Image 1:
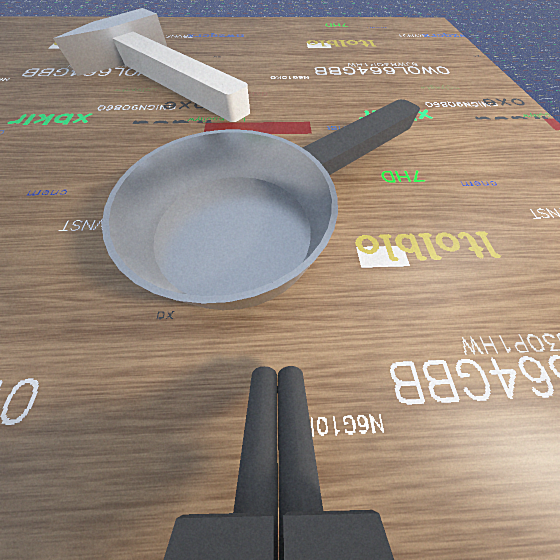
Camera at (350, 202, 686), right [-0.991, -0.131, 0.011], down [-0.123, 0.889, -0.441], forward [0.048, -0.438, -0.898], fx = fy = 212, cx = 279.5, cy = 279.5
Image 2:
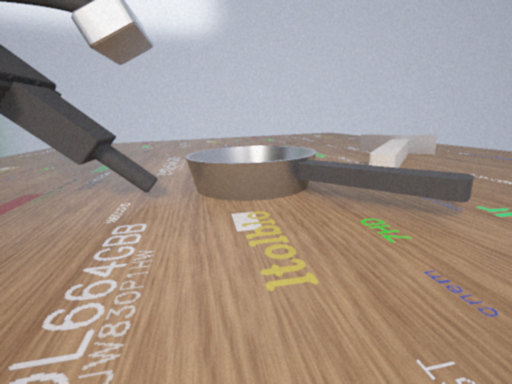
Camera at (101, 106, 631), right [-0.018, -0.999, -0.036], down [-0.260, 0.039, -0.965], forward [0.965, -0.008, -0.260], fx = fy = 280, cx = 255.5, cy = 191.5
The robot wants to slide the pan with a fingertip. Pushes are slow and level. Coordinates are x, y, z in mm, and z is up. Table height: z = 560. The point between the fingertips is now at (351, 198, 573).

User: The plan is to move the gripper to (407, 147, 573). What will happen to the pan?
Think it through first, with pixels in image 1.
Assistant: The push goes from (277, 373) to (196, 268).
In image 1, it goes mostly up.
The center of mass is at (244, 215).
The push's line passes left of the center of mass.
Pushing up, left of the center of mass, turns it clockwise.
Answer: It slides, and turns clockwise by about 20° (seen from above).

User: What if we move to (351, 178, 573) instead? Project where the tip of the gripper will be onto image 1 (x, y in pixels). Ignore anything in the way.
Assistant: (282, 333)
